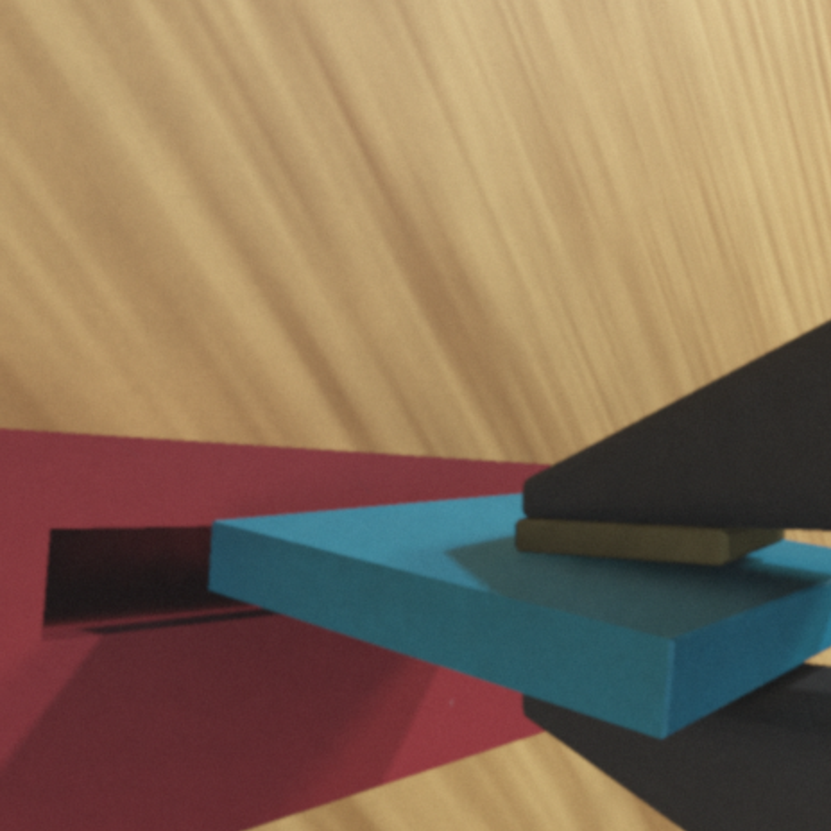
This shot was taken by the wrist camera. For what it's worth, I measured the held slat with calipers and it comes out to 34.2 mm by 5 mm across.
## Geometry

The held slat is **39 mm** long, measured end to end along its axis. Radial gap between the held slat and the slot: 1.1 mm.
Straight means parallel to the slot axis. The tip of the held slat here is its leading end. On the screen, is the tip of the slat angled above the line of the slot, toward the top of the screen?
Yes

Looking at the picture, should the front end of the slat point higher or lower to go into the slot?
lower

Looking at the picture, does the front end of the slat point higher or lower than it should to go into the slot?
higher

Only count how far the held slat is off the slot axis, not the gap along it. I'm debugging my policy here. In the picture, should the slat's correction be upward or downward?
Downward

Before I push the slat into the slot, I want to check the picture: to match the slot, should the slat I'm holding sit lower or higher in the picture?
lower

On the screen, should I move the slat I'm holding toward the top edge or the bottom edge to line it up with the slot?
bottom

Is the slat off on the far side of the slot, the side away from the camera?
Yes

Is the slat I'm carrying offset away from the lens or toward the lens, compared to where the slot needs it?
It's offset away from the lens.

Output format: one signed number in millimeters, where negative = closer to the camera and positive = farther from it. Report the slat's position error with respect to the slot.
8.3

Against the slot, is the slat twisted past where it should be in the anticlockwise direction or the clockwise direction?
anticlockwise

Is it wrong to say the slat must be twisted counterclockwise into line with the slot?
Yes
